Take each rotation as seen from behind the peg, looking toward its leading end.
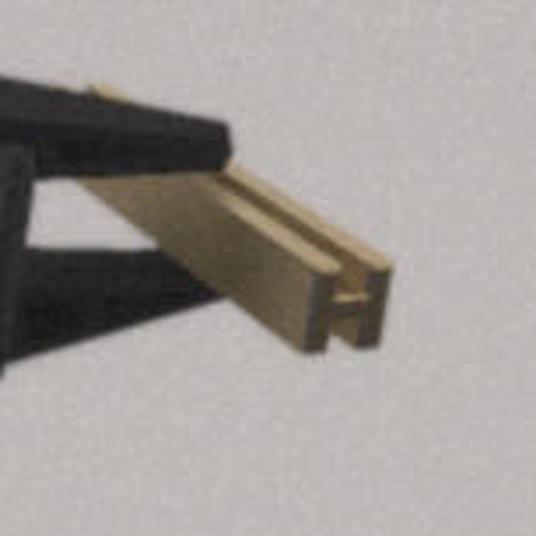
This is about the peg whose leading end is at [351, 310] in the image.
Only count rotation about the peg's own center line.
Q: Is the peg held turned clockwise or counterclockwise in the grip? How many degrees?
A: counterclockwise, 21°
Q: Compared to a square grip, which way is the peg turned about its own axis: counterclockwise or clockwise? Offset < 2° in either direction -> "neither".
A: counterclockwise
